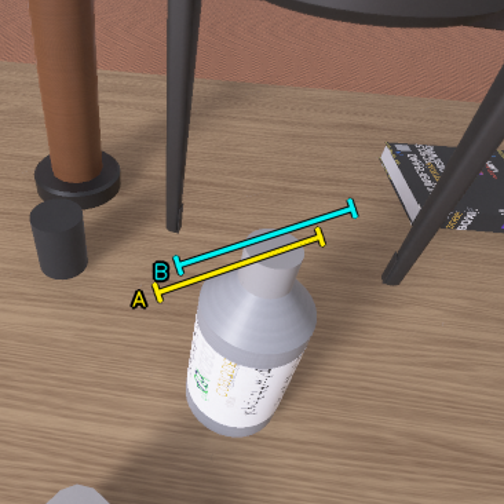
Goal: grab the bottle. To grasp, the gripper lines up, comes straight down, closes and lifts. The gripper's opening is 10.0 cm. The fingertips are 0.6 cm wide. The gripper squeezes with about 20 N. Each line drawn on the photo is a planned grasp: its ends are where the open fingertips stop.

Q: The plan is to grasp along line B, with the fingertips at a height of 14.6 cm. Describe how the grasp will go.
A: The fingers miss it, and close on air.
